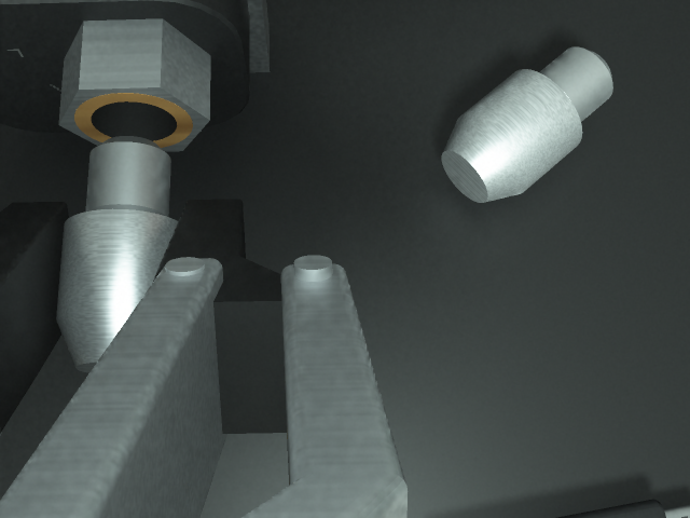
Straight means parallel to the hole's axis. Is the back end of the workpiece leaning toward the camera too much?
No

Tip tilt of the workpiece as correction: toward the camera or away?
As correction, the tip should be tilted 3° away from the camera.

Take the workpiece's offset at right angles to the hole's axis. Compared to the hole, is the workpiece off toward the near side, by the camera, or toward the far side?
Toward the far side, 1.8 mm.

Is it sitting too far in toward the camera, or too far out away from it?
Too far out away from it

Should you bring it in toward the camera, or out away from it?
In toward the camera
